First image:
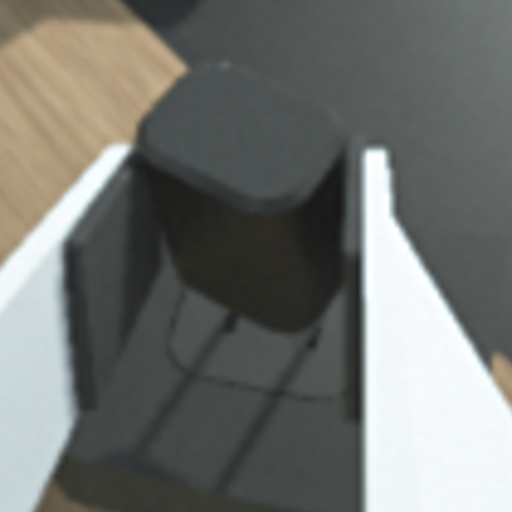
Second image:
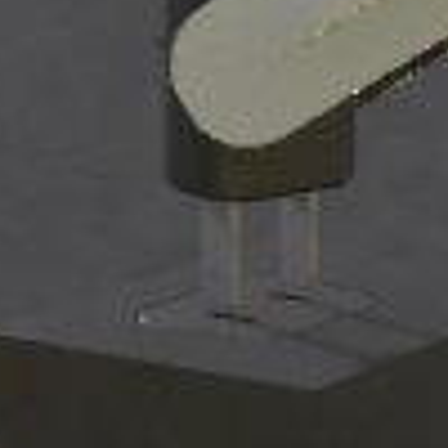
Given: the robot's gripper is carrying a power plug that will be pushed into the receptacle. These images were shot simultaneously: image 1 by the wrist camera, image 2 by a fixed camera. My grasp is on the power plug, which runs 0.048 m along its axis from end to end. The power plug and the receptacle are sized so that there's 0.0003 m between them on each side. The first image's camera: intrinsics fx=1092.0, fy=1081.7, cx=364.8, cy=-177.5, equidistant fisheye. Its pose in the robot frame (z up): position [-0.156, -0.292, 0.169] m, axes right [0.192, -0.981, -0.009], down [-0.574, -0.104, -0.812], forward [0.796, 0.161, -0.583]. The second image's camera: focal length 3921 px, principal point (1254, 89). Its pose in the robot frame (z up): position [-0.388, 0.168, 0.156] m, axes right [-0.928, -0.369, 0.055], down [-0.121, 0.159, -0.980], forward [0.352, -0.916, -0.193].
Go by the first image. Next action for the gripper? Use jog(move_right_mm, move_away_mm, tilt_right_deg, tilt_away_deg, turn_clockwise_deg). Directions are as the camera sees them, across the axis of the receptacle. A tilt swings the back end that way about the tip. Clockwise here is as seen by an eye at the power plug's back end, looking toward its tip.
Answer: jog(0.0, 0.0, 1, 0, -19)
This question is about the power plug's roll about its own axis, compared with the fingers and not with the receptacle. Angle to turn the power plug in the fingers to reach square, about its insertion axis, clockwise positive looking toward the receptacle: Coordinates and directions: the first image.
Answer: -30°
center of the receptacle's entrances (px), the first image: (273, 321)
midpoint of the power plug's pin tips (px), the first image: (272, 316)
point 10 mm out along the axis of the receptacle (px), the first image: (267, 290)
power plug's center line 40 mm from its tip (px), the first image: (244, 166)
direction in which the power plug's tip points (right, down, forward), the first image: [0.02, 0.81, 0.59]
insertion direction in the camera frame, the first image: [0.01, 0.81, 0.58]
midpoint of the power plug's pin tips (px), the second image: (259, 294)
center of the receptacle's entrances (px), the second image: (259, 307)
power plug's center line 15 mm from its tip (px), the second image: (260, 186)
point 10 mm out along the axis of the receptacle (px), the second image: (259, 234)
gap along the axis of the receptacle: 1.7 mm
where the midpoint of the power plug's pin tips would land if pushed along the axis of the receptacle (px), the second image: (259, 307)
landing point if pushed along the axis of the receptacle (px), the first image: (273, 322)
